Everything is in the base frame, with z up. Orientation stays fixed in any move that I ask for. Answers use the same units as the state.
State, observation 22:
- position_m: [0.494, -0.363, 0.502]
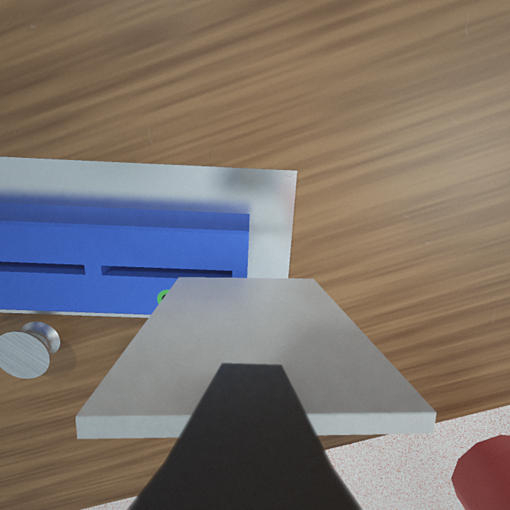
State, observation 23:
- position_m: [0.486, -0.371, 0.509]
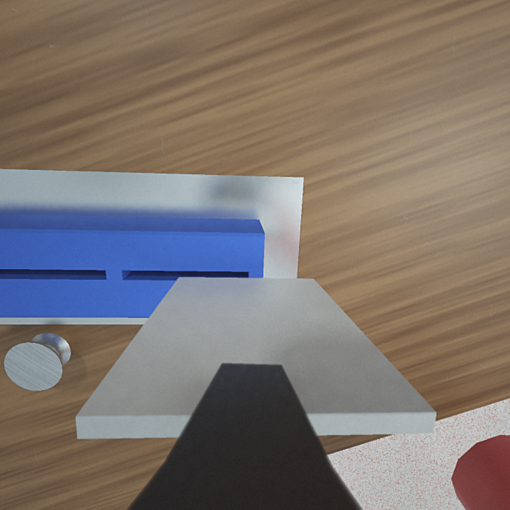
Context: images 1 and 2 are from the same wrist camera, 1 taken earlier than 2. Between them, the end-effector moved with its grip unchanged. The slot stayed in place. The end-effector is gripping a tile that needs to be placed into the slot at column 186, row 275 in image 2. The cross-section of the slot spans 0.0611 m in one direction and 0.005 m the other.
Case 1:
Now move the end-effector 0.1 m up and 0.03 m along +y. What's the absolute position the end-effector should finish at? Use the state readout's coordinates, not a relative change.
[0.486, -0.341, 0.609]
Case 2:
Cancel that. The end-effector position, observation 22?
[0.494, -0.363, 0.502]
